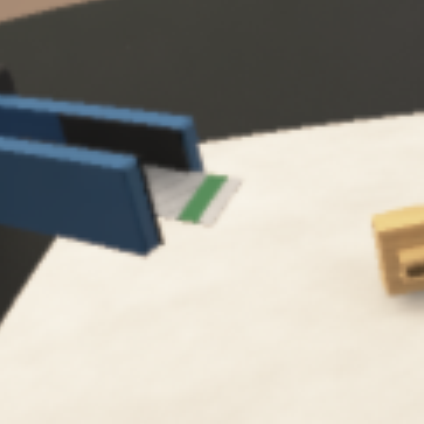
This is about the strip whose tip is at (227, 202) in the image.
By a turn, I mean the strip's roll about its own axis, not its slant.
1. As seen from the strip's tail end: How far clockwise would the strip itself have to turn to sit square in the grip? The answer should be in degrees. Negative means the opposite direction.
-18

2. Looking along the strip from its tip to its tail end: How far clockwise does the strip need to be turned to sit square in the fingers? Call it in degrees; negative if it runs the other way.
18
